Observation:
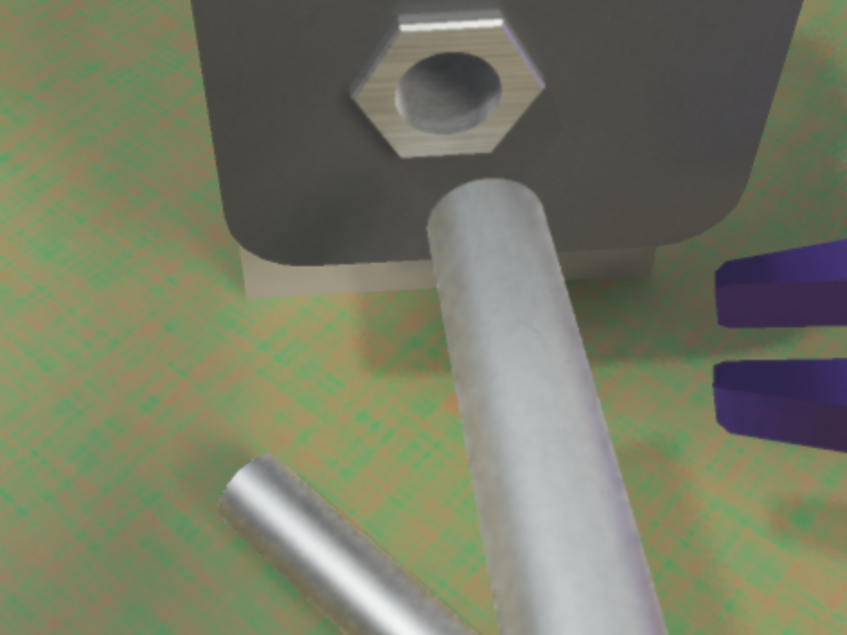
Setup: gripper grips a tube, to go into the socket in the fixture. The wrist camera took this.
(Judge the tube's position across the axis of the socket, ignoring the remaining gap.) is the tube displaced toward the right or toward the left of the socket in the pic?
toward the right
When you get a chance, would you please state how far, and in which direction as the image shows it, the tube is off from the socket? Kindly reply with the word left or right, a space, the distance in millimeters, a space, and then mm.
right 1.5 mm
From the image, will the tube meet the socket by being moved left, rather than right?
Yes
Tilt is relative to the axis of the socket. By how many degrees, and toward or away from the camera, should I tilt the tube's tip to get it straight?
3.9 degrees, toward the camera.
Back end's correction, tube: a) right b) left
b
